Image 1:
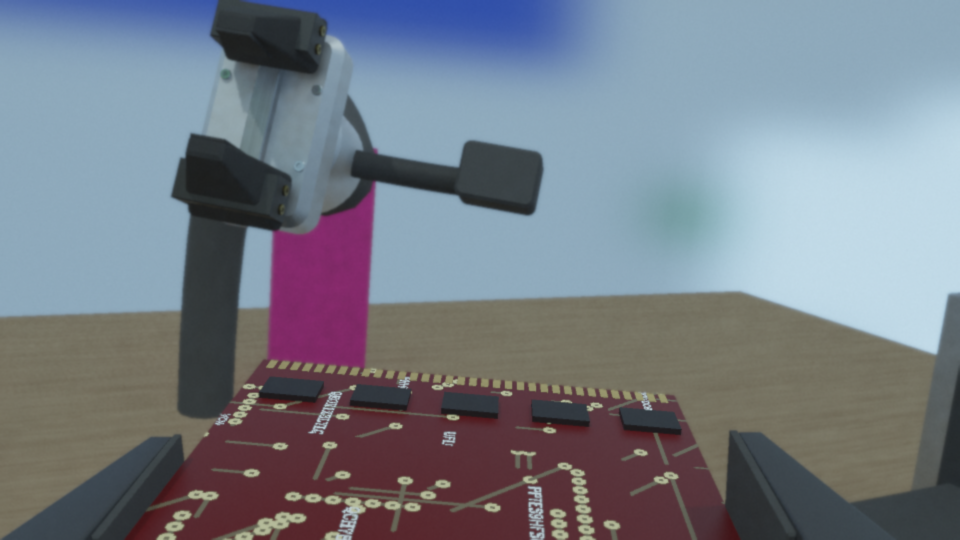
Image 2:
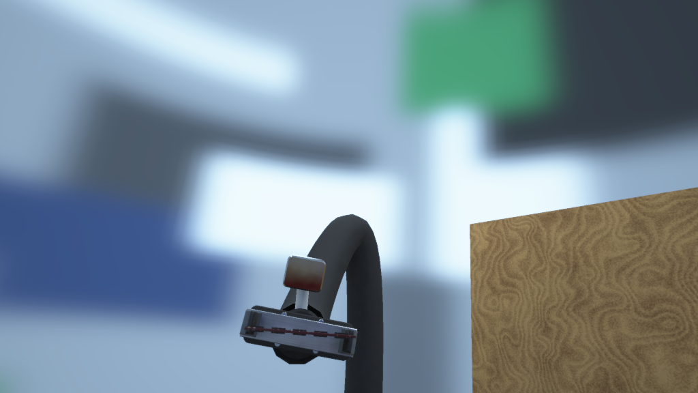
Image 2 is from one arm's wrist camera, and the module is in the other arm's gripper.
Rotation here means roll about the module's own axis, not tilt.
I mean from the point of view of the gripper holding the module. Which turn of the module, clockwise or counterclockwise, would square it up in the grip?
Counterclockwise
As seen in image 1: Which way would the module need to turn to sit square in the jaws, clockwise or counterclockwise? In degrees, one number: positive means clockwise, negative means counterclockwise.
-6
